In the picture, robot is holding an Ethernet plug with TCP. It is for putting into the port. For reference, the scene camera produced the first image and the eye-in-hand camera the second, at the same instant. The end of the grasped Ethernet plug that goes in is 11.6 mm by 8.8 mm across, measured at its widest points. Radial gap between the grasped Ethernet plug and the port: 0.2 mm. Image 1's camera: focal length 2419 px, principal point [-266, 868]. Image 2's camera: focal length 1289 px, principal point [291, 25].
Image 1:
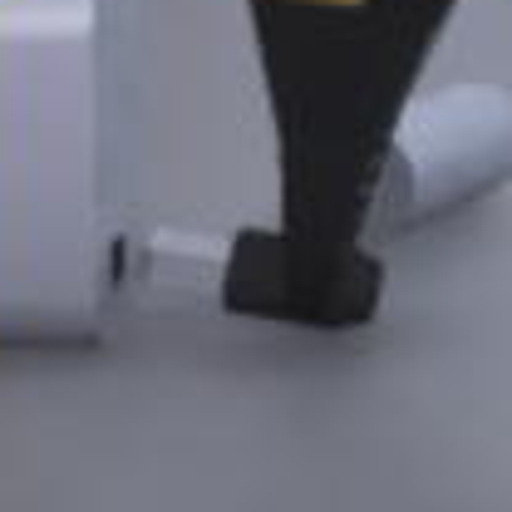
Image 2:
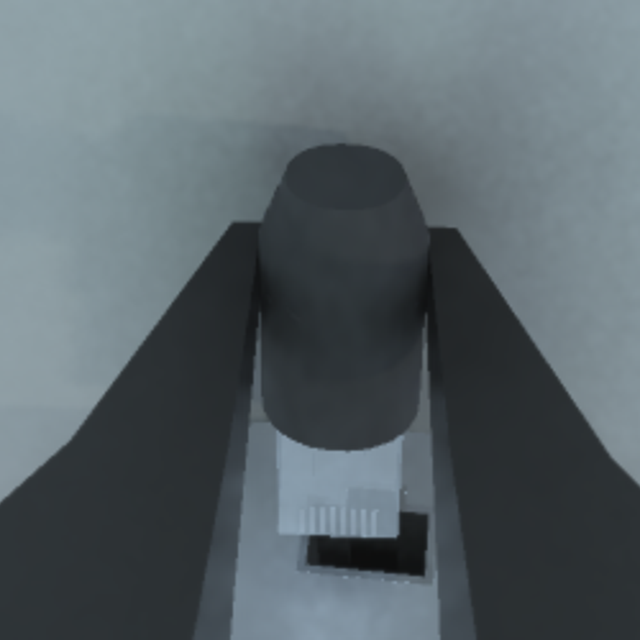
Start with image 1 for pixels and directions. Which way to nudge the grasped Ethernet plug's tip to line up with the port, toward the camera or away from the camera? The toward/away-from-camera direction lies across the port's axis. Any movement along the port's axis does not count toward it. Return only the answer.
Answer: Toward
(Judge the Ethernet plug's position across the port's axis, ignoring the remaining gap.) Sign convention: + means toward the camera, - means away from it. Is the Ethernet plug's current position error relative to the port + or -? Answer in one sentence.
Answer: The error is -.
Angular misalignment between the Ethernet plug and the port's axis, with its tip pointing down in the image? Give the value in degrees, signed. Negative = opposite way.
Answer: -9
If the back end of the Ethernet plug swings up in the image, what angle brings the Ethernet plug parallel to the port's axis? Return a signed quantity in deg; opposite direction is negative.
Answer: +9
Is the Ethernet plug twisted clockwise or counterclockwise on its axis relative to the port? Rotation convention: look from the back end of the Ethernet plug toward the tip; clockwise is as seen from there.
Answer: Counterclockwise
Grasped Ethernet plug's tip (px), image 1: [146, 255]
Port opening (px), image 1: [117, 259]
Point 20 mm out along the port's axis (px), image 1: [232, 257]
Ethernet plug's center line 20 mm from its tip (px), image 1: [260, 273]
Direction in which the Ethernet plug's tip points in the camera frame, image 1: [-0.93, -0.23, 0.29]
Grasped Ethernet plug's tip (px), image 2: [337, 510]
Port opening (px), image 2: [368, 539]
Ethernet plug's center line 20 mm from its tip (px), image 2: [341, 357]
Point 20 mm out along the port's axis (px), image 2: [363, 417]
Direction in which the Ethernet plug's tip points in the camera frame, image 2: [0.00, 0.88, 0.47]
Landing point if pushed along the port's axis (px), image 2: [339, 536]
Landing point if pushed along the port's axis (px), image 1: [120, 255]
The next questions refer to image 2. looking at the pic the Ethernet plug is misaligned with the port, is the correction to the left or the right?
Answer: to the right
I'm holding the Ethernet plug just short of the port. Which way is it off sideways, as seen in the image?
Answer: Left.
